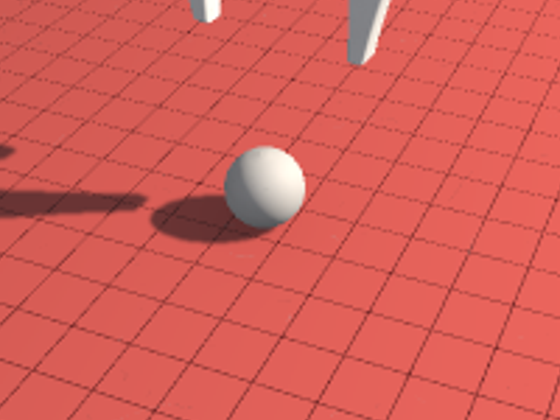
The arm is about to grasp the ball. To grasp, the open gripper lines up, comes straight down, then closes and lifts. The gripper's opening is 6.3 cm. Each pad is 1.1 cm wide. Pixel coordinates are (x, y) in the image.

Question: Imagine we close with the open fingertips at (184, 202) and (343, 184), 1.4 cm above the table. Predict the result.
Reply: It's held firmly, and lifts cleanly.
